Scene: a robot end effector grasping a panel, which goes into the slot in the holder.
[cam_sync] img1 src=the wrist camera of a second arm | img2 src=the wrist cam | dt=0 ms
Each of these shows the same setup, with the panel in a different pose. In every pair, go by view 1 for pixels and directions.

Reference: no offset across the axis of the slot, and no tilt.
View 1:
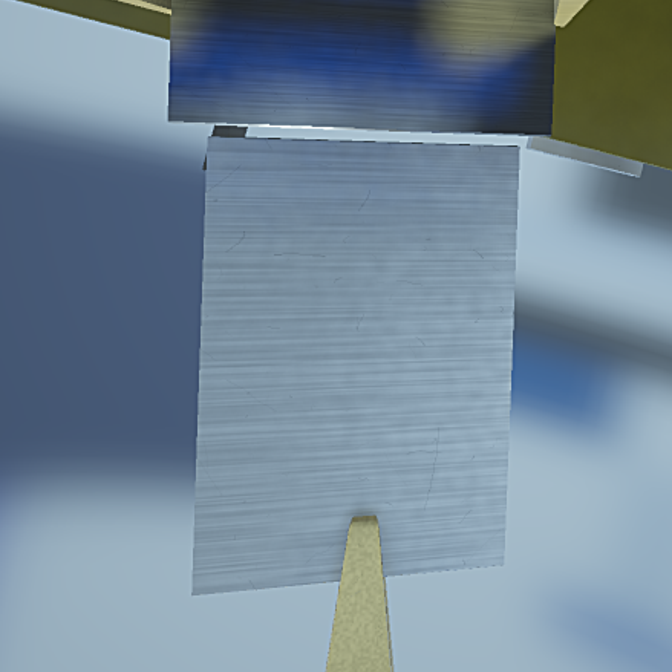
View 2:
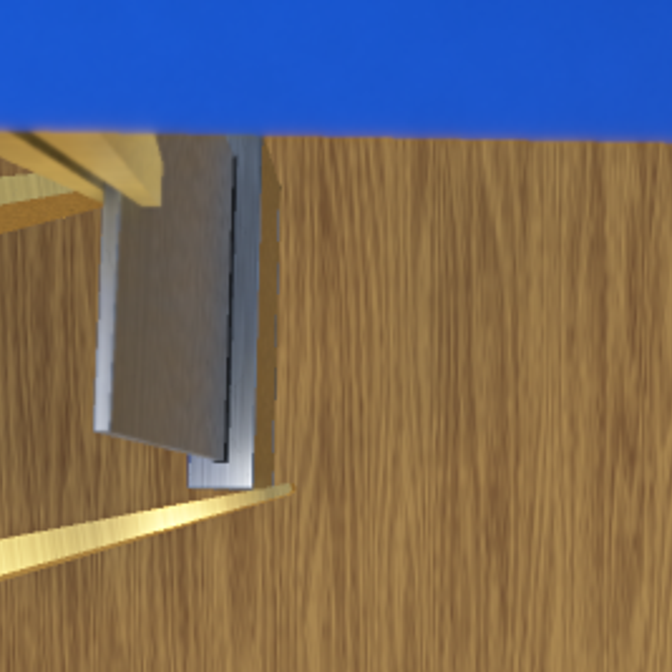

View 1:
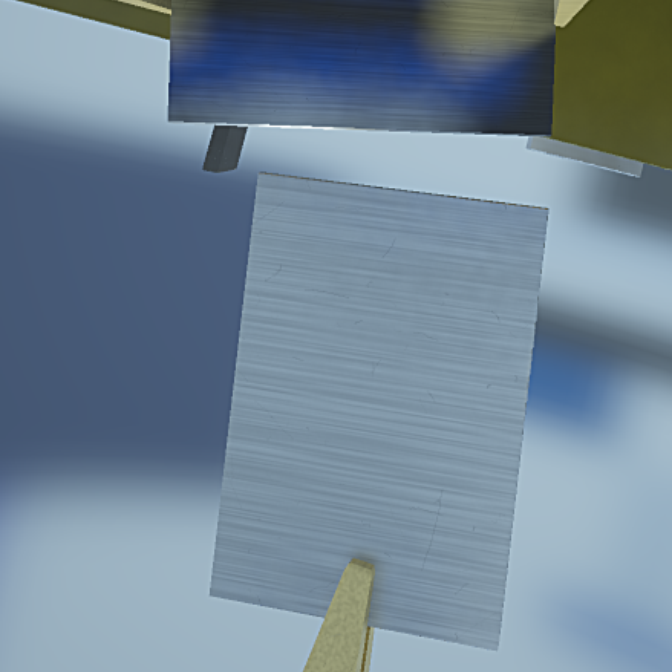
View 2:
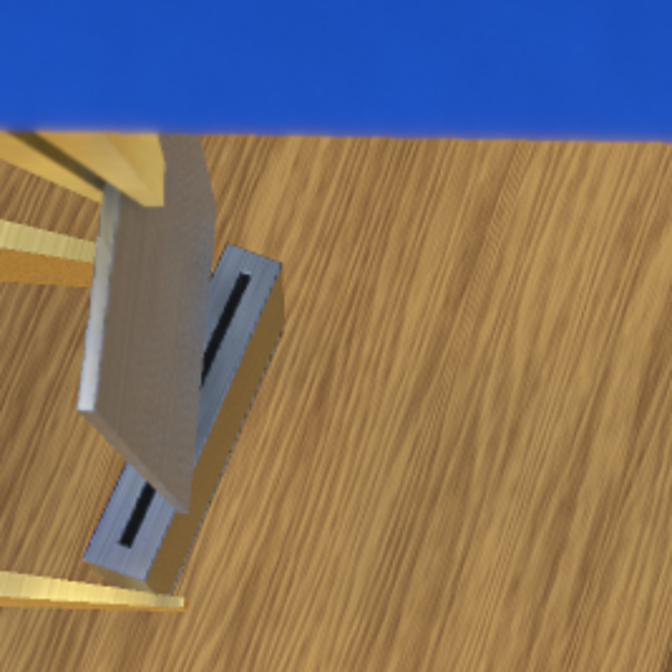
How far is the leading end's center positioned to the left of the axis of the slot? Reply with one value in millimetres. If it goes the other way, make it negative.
-7.1
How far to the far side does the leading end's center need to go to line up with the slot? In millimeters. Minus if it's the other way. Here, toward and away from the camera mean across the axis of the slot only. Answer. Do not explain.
-0.6
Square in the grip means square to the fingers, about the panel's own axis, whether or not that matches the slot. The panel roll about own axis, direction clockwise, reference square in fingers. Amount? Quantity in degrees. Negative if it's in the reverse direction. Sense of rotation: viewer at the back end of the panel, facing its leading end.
2
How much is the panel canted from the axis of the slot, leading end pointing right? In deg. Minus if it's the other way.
4
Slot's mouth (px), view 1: (371, 130)
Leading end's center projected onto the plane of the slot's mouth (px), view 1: (403, 131)
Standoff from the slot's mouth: 13.4 mm

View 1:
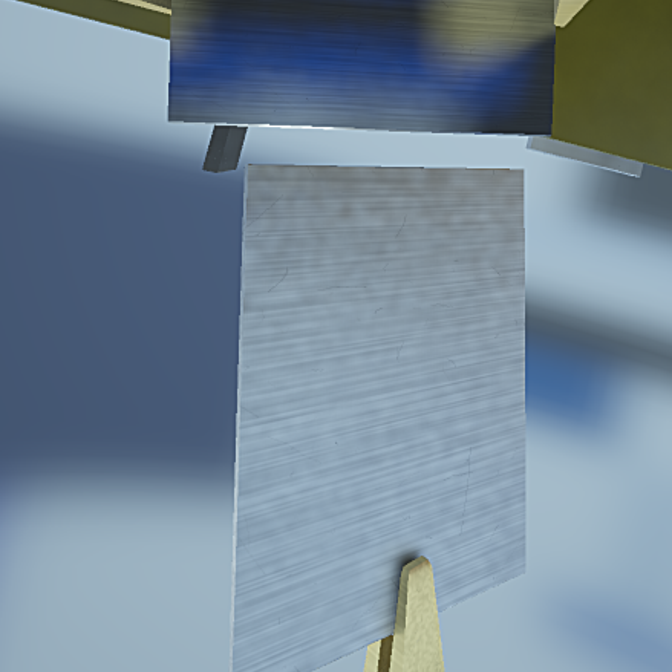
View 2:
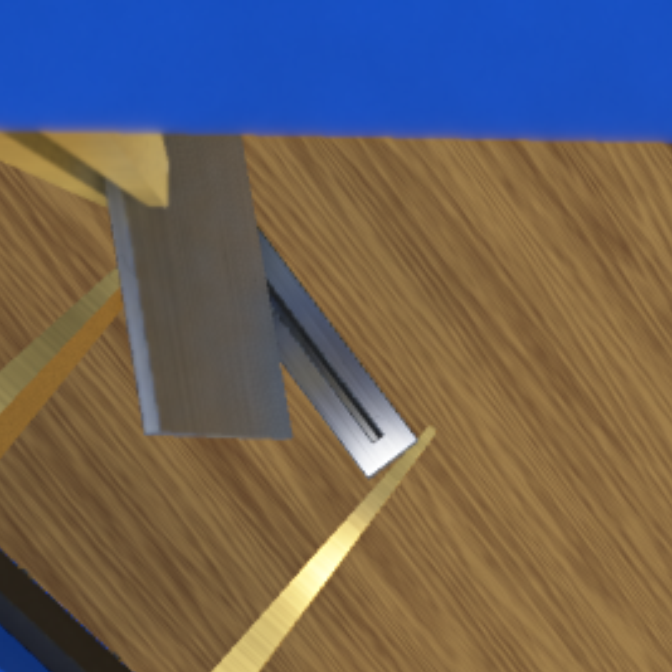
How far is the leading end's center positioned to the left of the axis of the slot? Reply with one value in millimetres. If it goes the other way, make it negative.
-7.3
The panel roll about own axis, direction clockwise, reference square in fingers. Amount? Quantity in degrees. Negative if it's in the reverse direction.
-11
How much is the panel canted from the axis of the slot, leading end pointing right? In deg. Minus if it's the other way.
-1
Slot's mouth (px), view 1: (371, 130)
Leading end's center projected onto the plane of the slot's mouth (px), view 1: (404, 131)
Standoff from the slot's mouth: 8.1 mm

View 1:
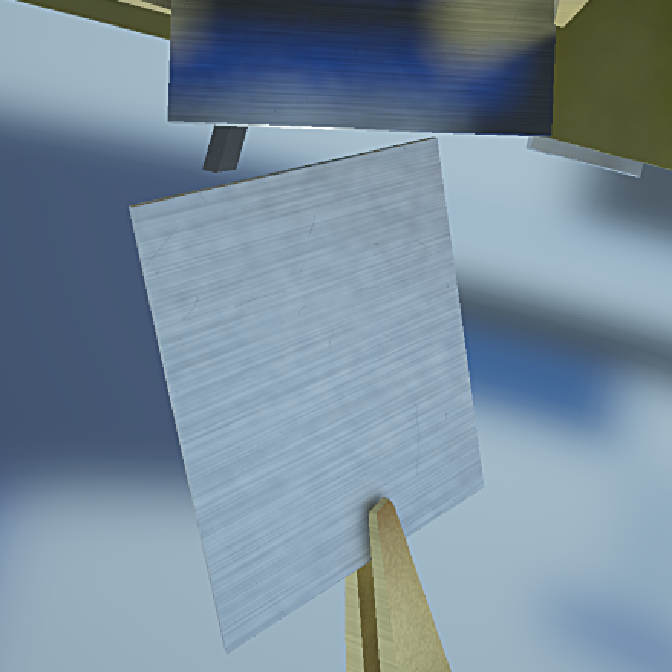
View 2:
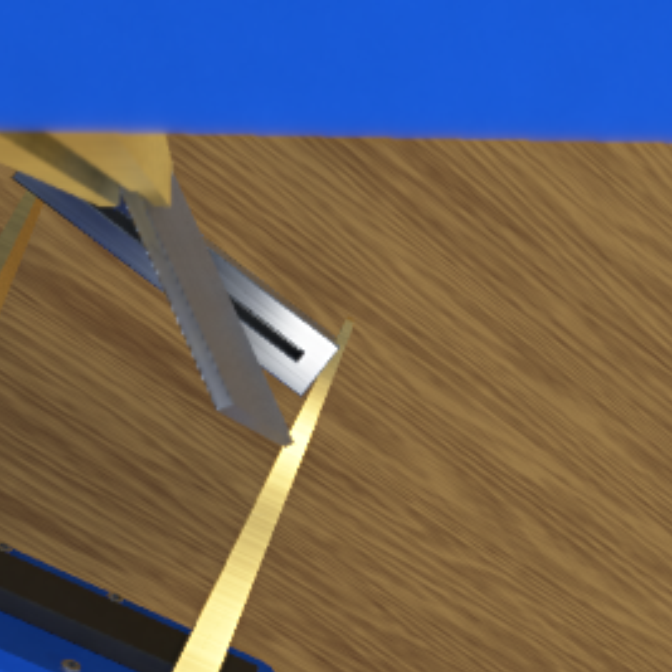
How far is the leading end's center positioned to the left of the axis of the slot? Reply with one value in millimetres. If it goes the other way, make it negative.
14.2
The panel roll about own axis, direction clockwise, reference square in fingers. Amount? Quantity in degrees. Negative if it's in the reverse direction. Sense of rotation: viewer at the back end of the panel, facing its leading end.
-25
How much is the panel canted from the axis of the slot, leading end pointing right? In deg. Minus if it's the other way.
-11
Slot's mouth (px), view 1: (371, 130)
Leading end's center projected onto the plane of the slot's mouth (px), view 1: (305, 127)
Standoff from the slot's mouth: 8.5 mm

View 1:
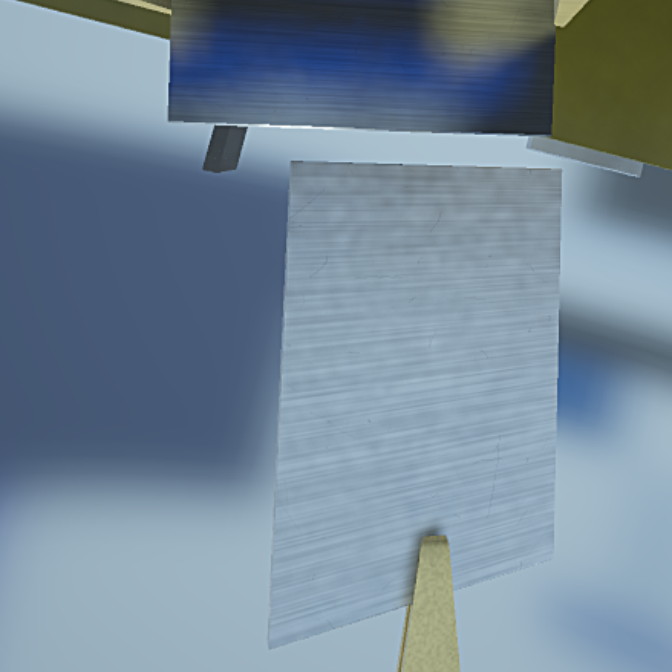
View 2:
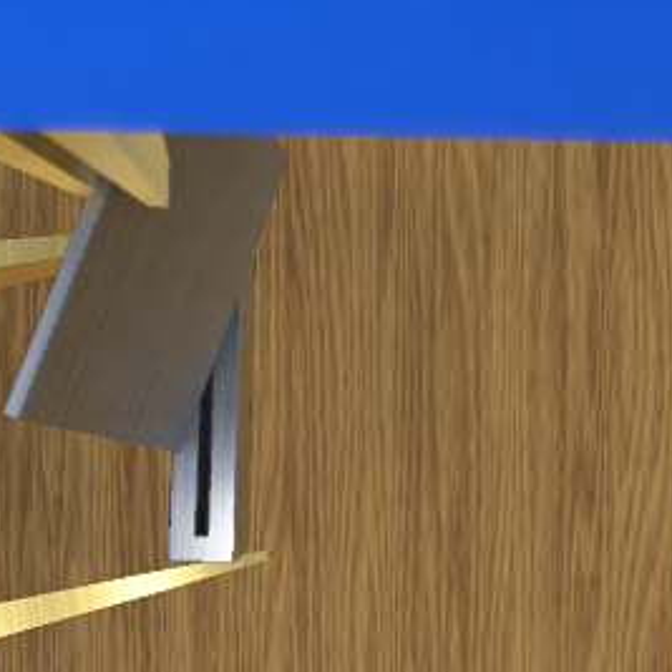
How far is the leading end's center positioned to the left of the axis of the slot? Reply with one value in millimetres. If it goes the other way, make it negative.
-15.9
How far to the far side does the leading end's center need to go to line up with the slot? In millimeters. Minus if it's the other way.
-5.8
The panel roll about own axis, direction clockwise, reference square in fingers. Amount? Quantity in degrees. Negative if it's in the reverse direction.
18
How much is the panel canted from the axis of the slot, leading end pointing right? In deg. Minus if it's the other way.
0
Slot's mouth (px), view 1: (371, 130)
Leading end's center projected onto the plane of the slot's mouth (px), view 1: (441, 132)
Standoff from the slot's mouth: 7.9 mm
